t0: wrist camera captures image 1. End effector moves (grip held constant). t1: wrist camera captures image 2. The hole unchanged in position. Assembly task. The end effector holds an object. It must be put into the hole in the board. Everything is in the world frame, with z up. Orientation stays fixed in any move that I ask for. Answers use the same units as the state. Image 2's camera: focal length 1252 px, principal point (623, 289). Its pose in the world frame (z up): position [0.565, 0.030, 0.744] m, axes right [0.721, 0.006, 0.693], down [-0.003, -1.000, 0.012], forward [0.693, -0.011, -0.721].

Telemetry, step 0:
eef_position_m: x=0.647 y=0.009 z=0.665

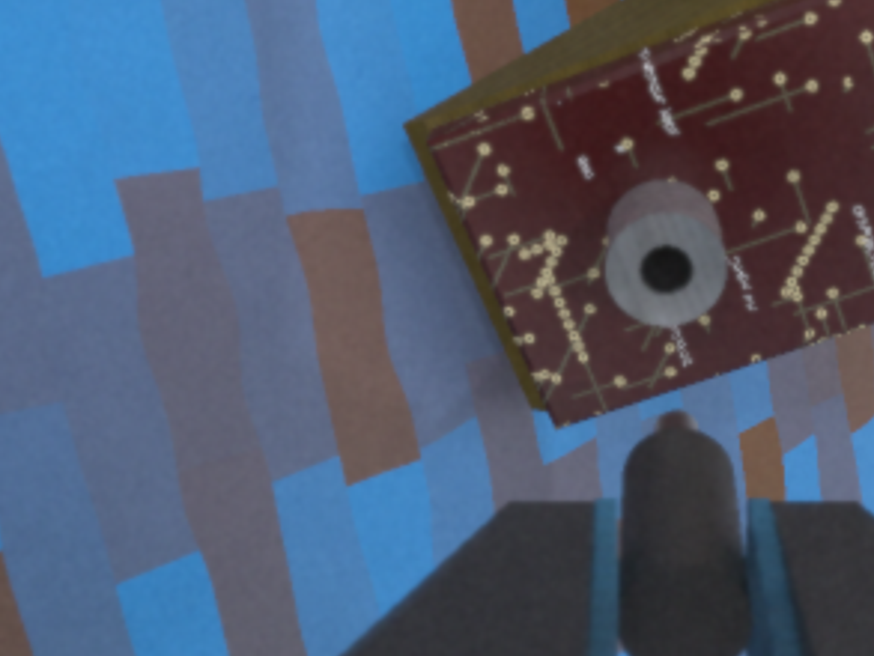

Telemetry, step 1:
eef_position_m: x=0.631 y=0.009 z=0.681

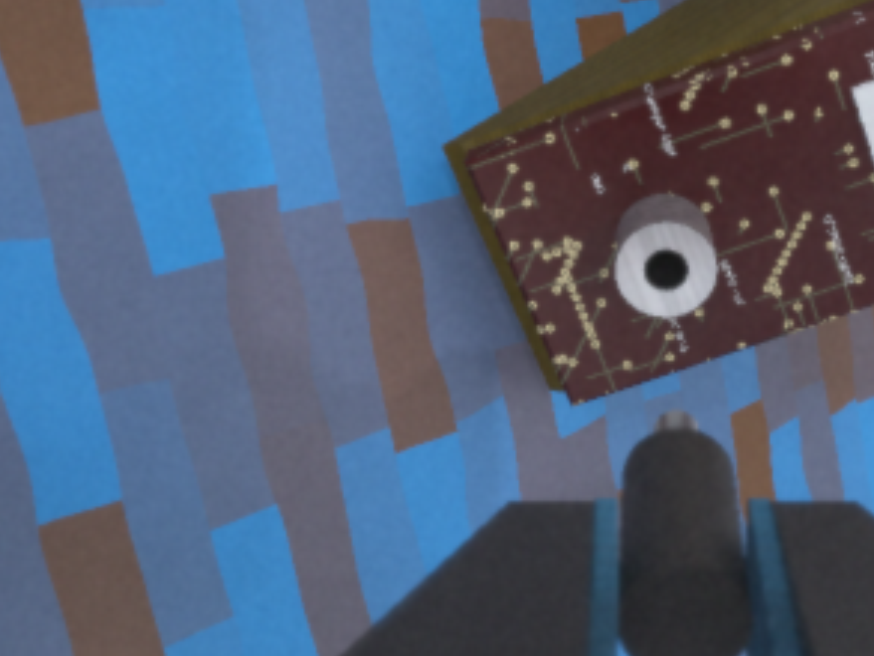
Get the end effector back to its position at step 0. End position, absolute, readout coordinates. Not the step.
x=0.647 y=0.009 z=0.665

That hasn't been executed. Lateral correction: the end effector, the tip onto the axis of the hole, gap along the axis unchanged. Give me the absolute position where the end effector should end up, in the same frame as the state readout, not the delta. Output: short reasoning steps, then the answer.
Now at x=0.631 y=0.009 z=0.681
Move by x=-0.001 y=0.004 z=0.001
x: 0.631 - 0.001 = 0.630
y: 0.009 + 0.004 = 0.013
z: 0.681 + 0.001 = 0.682
Final answer: x=0.630 y=0.013 z=0.682
